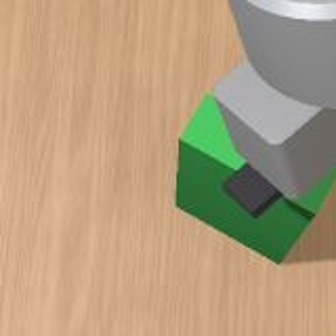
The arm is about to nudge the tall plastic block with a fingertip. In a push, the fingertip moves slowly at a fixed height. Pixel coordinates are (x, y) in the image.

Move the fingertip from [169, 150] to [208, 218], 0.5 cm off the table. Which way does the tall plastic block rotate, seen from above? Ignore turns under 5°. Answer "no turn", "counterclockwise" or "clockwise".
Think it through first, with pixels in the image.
In the image, it goes mostly down.
The center of mass is at [247, 189]. Projected to the push's height, it's at [237, 215].
The push's line passes left of the center of mass.
Pushing down, left of the center of mass, turns it counterclockwise.
Answer: counterclockwise
